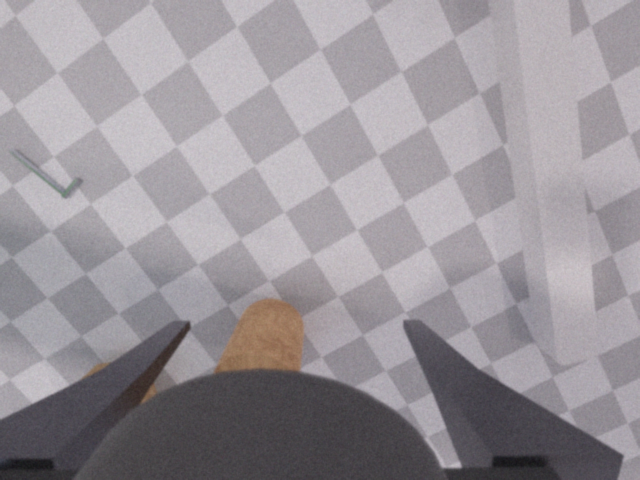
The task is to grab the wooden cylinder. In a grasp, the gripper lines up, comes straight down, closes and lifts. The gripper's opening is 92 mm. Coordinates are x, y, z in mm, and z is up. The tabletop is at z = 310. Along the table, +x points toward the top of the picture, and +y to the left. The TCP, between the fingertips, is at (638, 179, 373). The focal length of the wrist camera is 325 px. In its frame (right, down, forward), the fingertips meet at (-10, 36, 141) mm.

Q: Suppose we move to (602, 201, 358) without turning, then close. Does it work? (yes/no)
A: yes

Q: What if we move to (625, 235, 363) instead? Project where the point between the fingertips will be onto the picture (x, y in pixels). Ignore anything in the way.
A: (180, 336)

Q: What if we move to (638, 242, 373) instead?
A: (151, 323)
